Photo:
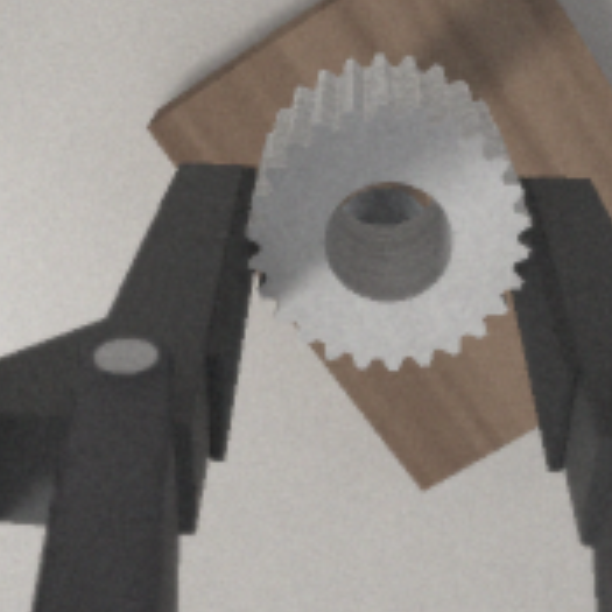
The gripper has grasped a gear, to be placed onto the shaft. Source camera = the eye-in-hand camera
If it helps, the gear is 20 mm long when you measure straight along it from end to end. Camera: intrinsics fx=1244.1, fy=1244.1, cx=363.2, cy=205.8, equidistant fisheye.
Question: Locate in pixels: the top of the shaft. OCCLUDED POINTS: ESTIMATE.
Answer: x=383, y=241
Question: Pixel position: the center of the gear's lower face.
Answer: x=384, y=174
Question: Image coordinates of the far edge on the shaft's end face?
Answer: x=385, y=272
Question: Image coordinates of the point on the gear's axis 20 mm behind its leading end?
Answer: x=388, y=243
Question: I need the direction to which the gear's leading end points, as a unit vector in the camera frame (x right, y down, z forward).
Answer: [0.00, -0.34, 0.94]
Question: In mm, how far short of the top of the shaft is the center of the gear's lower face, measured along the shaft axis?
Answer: 1.0 mm
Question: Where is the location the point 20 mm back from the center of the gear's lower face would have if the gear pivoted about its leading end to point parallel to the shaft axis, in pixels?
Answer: x=388, y=243
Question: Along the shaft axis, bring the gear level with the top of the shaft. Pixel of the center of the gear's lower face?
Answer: x=384, y=171
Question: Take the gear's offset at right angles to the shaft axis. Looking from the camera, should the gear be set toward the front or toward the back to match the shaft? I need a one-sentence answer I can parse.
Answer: It should be set toward the back.
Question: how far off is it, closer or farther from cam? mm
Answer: closer, 8.0 mm
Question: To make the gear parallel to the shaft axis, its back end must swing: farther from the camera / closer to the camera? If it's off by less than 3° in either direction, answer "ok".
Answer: ok
